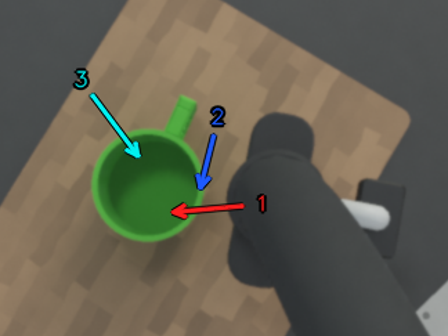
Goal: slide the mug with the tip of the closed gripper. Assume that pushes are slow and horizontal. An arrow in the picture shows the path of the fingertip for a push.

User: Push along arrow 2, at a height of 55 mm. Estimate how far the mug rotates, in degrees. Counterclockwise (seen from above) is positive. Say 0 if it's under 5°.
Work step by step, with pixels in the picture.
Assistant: The push goes from [213, 135] to [200, 187].
In the picture, it goes mostly down.
The center of mass is at [155, 178].
The push's line passes right of the center of mass.
Pushing down, right of the center of mass, turns it clockwise.
Answer: -29
